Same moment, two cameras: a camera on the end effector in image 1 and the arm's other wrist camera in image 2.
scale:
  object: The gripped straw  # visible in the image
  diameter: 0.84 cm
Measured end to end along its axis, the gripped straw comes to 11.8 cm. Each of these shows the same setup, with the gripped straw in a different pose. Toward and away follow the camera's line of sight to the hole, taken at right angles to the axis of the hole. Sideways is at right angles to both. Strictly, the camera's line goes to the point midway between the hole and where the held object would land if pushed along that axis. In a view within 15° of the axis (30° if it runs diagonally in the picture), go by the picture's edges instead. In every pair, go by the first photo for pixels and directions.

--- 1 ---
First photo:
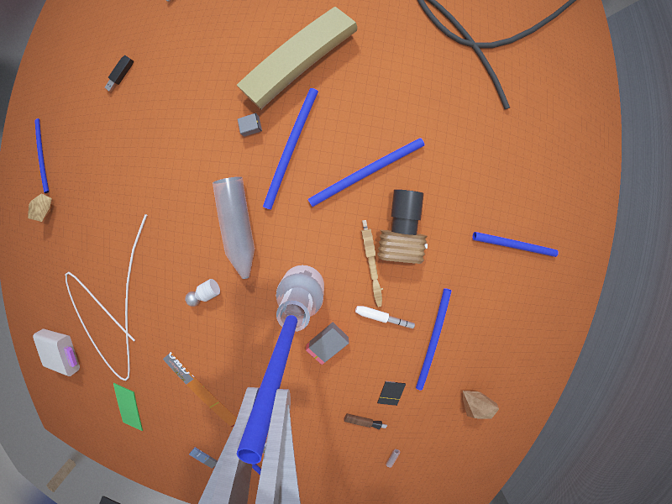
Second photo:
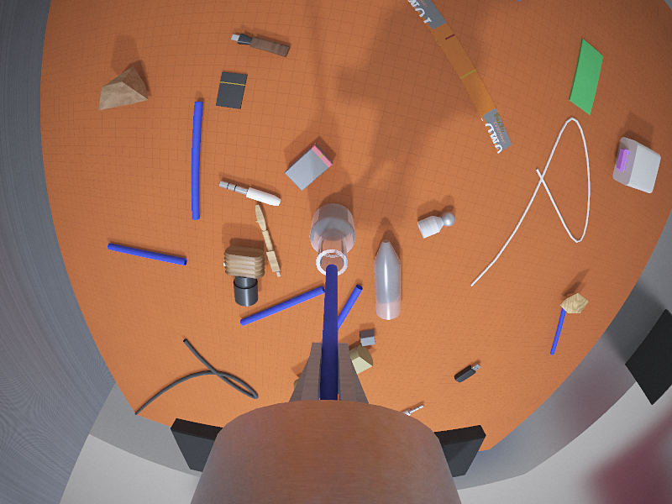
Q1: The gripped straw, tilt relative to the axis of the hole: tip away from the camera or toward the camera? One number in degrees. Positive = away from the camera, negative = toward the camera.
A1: 0.0
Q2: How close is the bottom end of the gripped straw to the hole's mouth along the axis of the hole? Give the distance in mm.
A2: 8 mm

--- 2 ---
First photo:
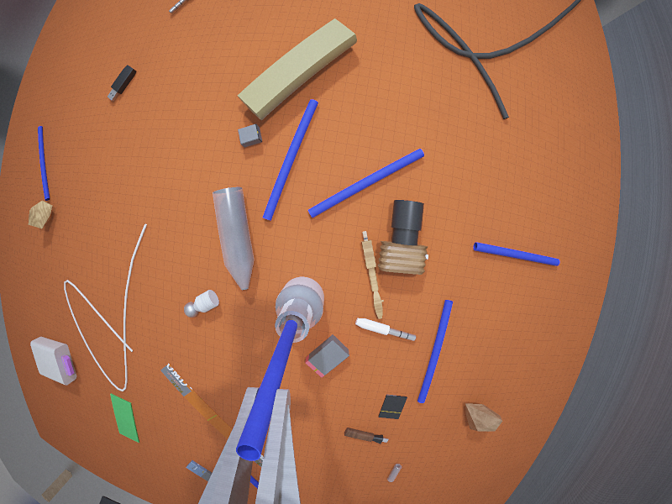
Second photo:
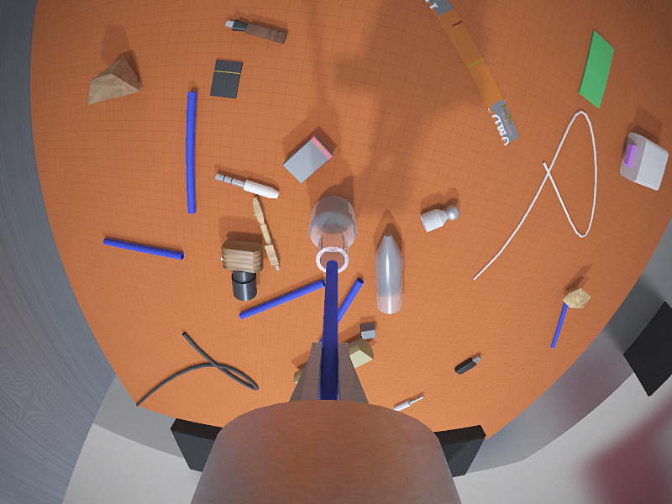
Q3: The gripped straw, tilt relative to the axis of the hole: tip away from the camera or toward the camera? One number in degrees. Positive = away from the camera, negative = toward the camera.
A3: -0.4
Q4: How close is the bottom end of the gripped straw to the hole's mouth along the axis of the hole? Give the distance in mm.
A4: 3 mm

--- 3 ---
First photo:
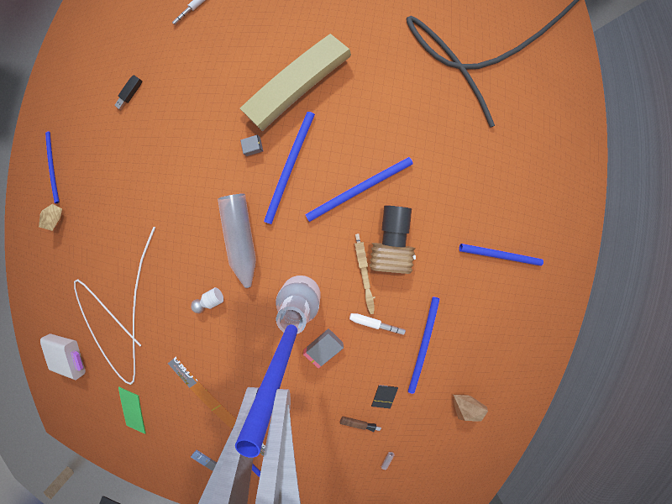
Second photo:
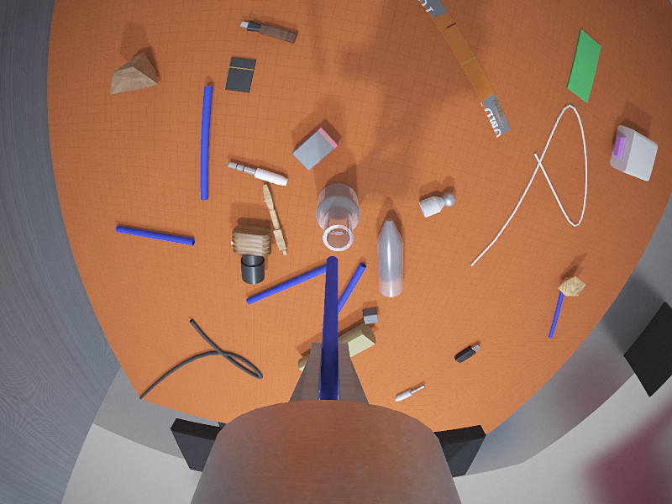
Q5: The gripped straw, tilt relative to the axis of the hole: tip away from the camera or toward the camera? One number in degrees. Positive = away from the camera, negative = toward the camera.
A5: 2.6
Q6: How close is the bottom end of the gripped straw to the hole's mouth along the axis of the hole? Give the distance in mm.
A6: 27 mm
